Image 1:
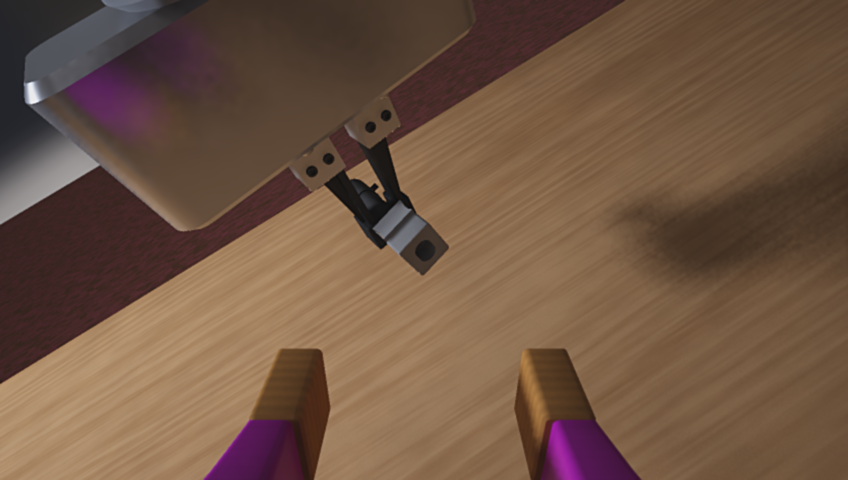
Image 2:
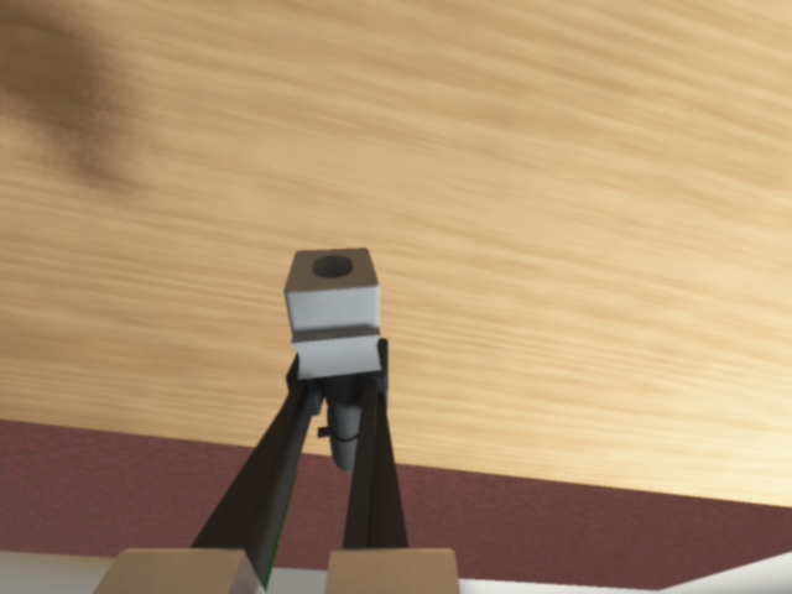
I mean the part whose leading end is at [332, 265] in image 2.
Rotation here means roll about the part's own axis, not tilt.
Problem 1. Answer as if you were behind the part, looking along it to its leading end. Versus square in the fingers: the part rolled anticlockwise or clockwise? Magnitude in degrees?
11 degrees clockwise
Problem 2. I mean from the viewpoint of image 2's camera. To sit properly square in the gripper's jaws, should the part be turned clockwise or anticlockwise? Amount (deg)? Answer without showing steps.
11 degrees clockwise
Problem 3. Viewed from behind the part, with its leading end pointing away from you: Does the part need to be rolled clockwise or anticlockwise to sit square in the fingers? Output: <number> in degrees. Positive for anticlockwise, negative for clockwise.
11
